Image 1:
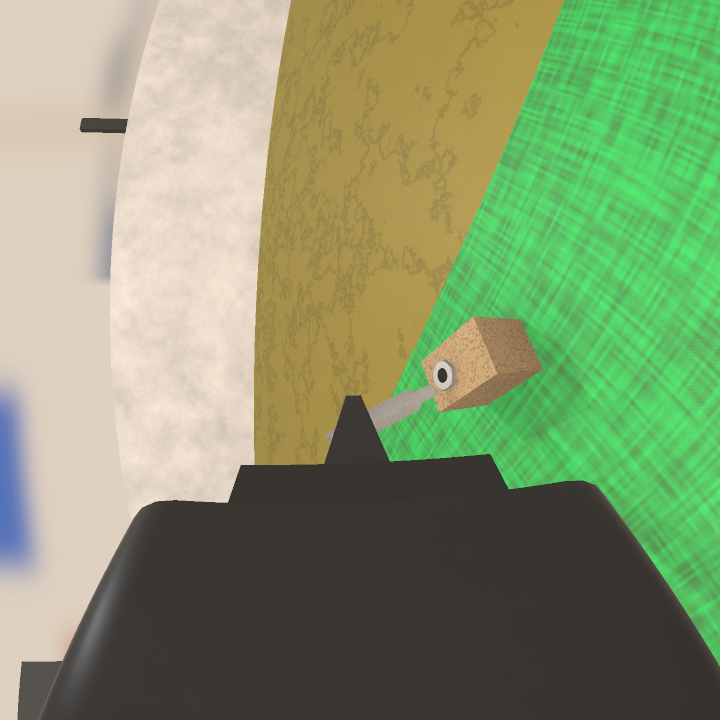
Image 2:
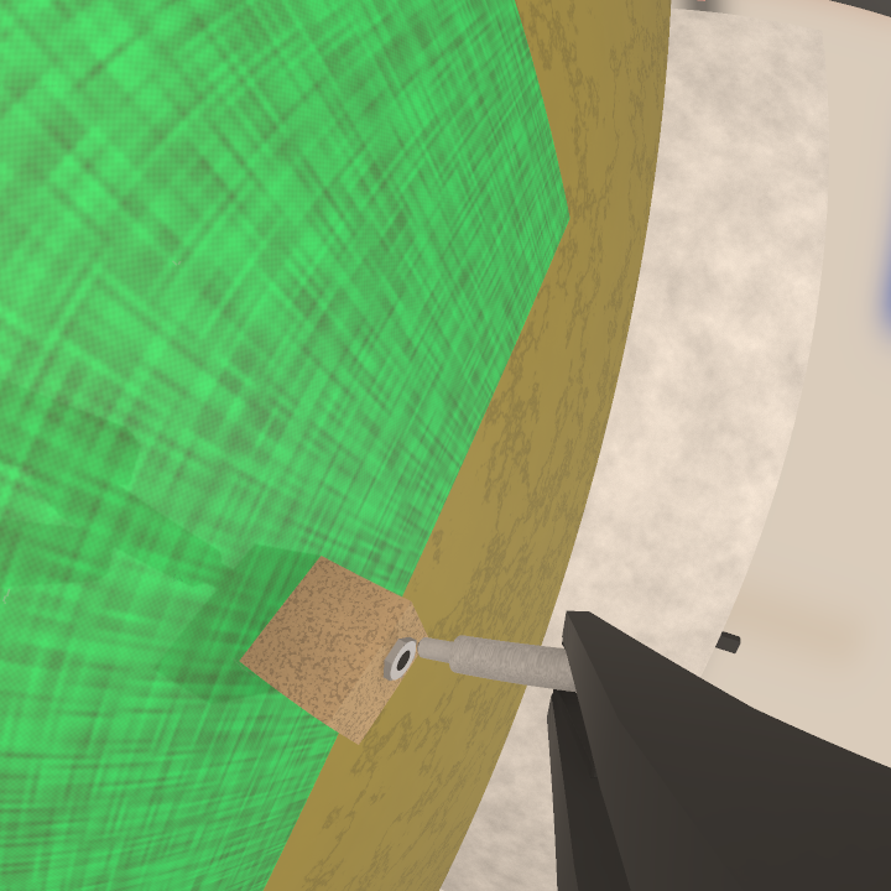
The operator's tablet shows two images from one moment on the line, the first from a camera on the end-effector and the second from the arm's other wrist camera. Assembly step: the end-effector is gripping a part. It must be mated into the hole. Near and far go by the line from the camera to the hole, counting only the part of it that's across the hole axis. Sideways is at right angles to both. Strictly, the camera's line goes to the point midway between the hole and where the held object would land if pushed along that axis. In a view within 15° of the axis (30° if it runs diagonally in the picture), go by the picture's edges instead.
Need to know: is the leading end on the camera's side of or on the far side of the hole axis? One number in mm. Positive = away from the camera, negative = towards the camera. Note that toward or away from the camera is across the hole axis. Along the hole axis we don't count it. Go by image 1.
+3

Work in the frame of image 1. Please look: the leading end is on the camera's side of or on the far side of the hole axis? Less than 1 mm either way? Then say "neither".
Far side

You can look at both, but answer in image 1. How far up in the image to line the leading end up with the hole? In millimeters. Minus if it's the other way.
+6

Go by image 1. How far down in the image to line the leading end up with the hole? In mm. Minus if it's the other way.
-6

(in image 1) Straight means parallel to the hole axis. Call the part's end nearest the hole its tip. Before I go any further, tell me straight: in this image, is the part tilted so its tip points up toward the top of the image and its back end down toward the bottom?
Yes

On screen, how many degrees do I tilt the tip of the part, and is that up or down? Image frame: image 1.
18°, down

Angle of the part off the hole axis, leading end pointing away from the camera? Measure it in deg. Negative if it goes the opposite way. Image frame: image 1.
-4
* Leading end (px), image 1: (432, 389)
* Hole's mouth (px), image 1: (442, 375)
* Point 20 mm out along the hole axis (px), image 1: (404, 378)
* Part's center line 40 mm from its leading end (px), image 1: (353, 430)
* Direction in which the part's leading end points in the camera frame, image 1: [0.83, -0.35, 0.44]
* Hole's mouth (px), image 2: (403, 660)
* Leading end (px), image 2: (421, 646)
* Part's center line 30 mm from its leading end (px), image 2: (531, 665)
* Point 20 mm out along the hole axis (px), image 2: (469, 694)
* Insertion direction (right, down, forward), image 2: [-0.85, -0.27, 0.44]
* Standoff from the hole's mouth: 4 mm
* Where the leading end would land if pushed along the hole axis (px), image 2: (409, 640)
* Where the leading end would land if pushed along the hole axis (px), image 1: (439, 389)
